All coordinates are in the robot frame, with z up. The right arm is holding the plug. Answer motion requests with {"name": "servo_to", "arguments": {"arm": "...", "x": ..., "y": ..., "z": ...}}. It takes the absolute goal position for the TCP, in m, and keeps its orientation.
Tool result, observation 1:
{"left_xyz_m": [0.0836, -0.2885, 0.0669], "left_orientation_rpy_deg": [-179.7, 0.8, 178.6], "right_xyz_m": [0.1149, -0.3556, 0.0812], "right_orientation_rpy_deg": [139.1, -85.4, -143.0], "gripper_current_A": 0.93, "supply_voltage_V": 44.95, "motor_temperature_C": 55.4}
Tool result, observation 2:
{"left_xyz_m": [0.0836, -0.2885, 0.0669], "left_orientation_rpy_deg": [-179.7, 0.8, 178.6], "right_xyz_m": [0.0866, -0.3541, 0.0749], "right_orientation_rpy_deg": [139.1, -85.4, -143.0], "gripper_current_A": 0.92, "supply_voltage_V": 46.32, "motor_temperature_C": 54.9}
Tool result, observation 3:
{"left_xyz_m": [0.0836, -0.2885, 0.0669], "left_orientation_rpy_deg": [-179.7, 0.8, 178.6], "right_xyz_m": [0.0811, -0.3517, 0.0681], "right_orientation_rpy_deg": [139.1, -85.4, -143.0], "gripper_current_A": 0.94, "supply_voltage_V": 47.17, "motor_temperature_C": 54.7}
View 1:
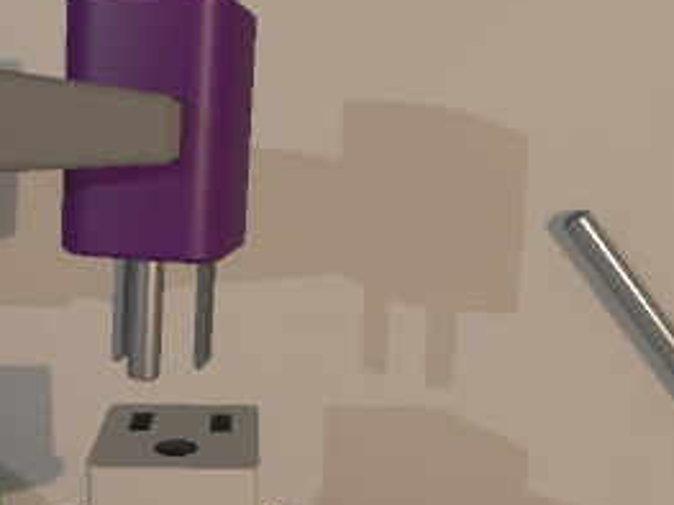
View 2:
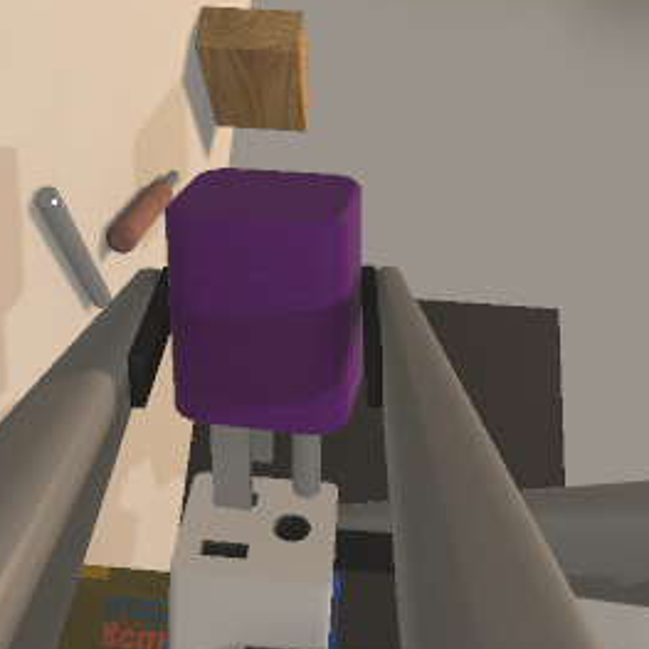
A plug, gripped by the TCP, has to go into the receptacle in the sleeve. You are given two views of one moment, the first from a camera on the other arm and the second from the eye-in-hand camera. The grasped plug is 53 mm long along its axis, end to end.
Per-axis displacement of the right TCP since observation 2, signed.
[-0.0055, 0.0024, -0.0068]
